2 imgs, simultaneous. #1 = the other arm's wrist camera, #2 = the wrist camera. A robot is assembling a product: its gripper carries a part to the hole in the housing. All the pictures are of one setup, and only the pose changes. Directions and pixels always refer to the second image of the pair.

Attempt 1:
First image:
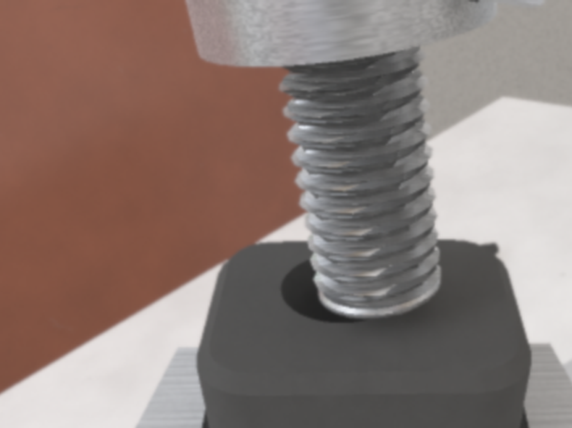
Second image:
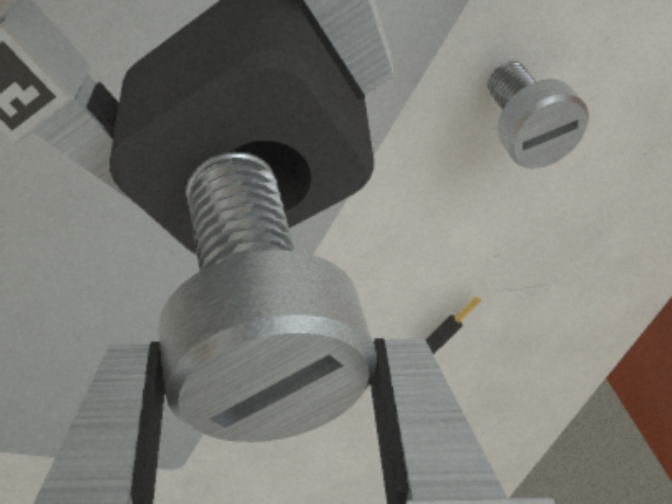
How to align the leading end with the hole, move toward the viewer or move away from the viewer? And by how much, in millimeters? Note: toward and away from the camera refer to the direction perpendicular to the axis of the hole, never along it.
0.2 mm toward

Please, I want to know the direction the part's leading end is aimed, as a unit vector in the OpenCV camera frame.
[-0.17, -0.82, 0.54]

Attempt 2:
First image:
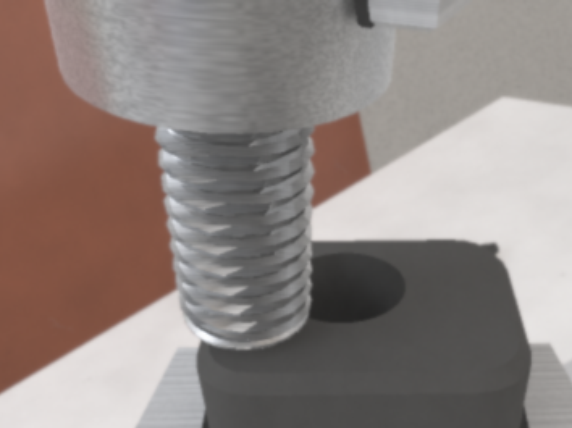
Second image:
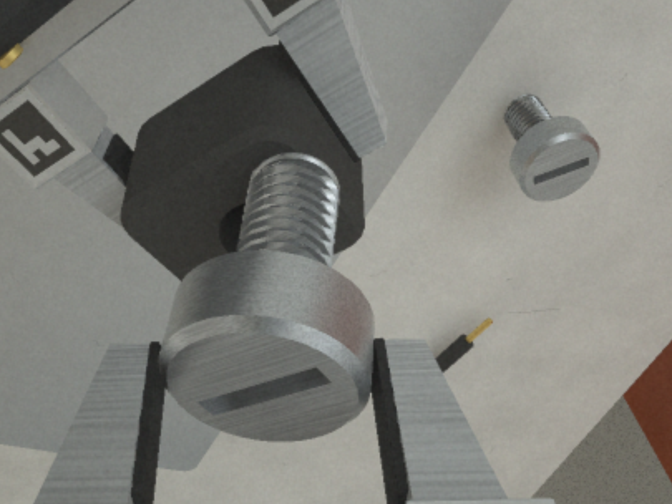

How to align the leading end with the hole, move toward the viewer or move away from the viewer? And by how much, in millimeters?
12.4 mm away

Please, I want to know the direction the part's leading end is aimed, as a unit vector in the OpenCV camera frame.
[0.13, -0.82, 0.55]

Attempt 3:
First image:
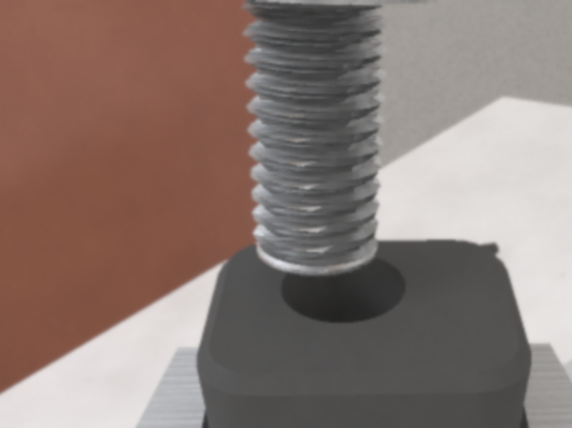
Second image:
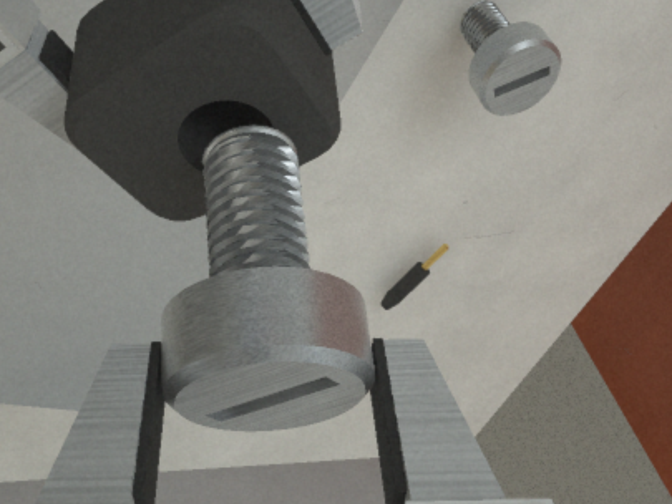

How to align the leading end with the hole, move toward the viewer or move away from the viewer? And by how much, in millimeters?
0.4 mm away

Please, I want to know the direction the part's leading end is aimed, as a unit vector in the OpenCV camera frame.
[-0.07, -0.93, 0.37]

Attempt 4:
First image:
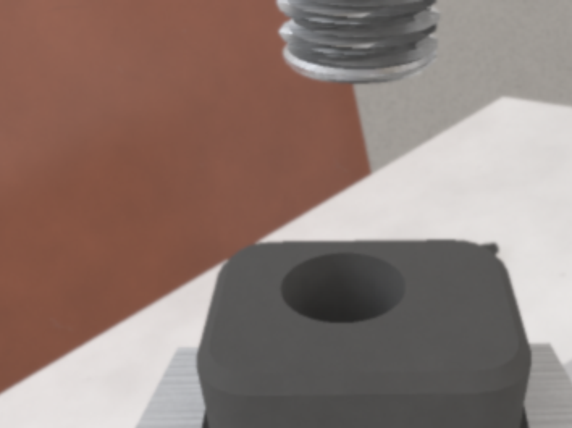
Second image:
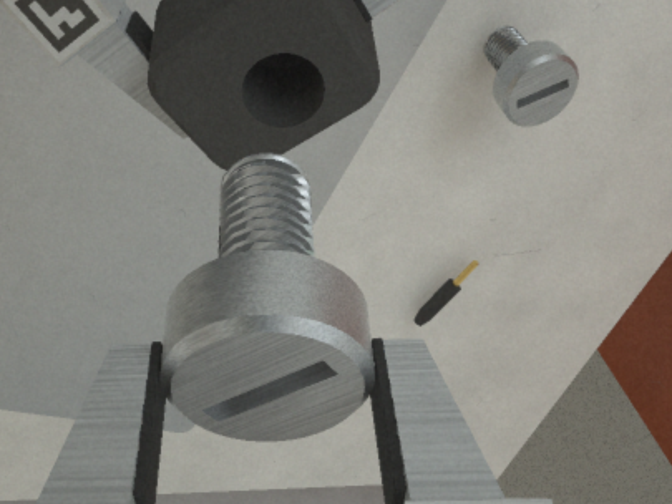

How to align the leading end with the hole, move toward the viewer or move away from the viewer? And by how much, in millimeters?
1.1 mm away

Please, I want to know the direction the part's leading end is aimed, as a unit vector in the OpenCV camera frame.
[-0.01, -0.82, 0.57]

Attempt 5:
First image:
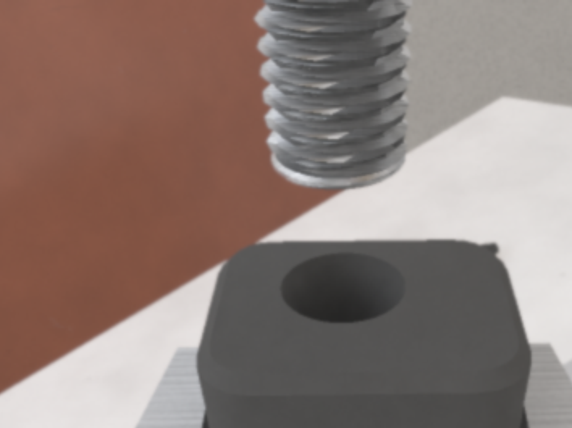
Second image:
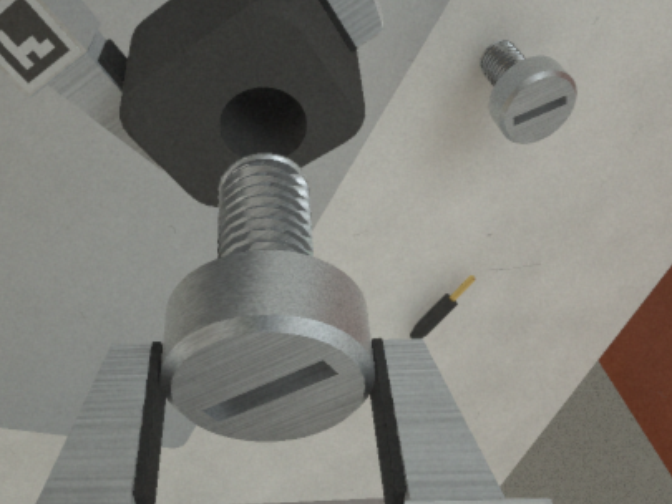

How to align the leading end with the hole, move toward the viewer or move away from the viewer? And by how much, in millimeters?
0.0 mm

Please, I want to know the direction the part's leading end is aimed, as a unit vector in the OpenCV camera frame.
[-0.01, -0.82, 0.57]

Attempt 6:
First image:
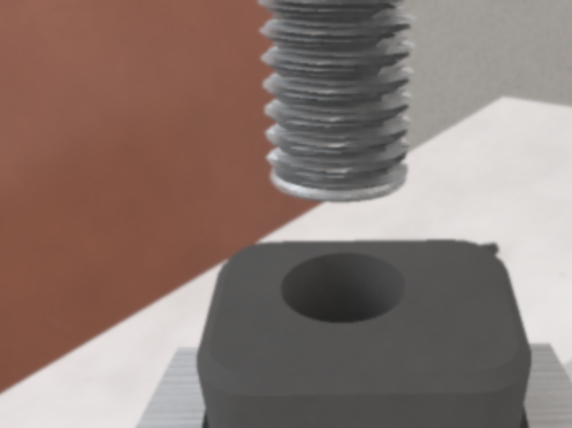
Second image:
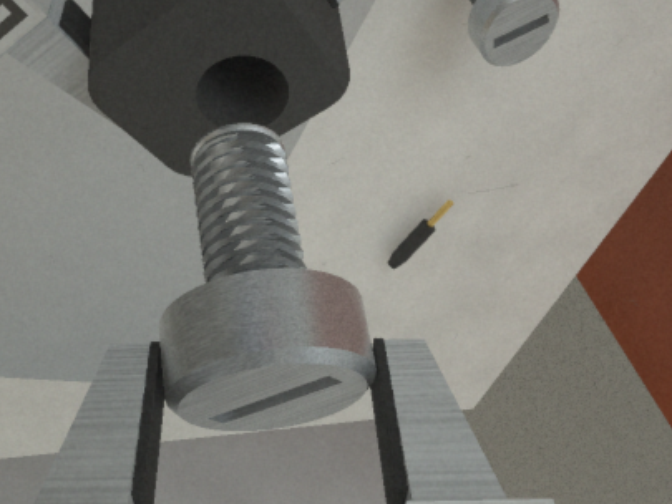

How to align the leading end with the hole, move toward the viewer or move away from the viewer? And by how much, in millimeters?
2.4 mm away

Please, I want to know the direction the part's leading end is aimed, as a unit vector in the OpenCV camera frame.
[-0.13, -0.93, 0.35]
